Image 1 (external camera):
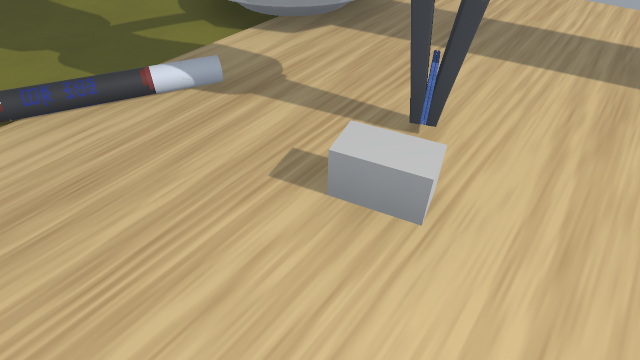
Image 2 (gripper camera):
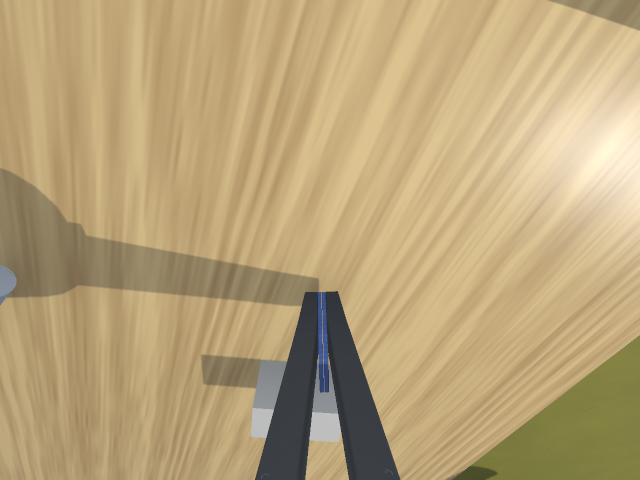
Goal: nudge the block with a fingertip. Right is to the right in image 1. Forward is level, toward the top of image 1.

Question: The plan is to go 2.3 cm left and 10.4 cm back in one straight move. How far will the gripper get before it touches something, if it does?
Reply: About 3.9 cm
